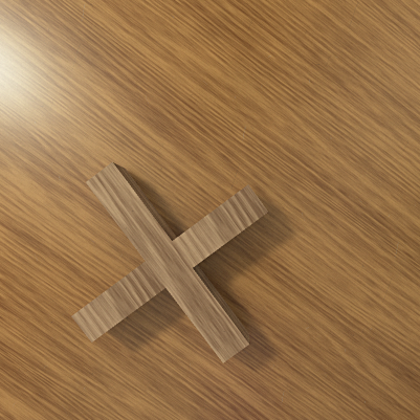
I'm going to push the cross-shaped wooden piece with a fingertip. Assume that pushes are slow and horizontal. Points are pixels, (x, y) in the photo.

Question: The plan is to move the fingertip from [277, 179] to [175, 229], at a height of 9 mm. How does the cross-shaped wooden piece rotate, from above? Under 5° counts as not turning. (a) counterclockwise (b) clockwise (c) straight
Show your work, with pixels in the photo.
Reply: In the photo, it goes mostly left.
The center of mass is at [172, 262].
The push's line passes above the center of mass.
Pushing left, above the center of mass, turns it counterclockwise.
Answer: a
